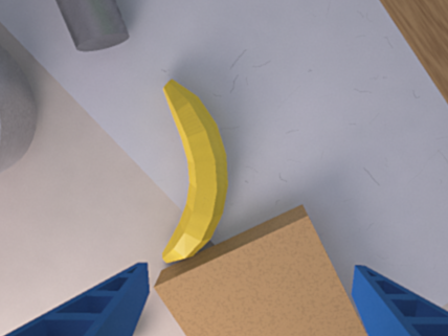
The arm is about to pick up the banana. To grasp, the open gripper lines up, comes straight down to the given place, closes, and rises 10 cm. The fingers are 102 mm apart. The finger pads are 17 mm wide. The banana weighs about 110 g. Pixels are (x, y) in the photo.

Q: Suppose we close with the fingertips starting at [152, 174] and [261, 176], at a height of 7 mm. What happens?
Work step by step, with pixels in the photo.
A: Way in: clear.
The fingers overlap it by 24 mm from their tips.
Width at the pads: 36 mm
Once gripped, the pads press on it head-on.
Weight: about 110 g
Center of mass: [198, 182], 10 mm horizontally from the middle of where it's gripped
The pads can hold that.
Answer: It's held firmly, and lifts cleanly.
